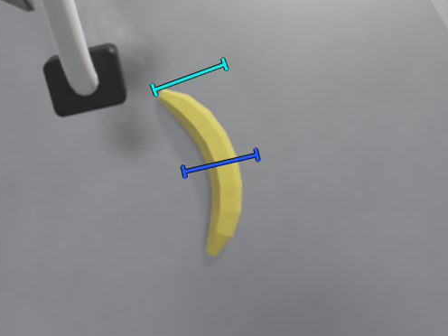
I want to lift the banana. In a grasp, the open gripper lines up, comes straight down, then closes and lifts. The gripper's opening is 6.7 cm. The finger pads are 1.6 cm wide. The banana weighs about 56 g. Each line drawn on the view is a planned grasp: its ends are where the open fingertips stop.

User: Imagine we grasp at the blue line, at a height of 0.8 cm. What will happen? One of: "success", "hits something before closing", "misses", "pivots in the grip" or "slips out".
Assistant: success
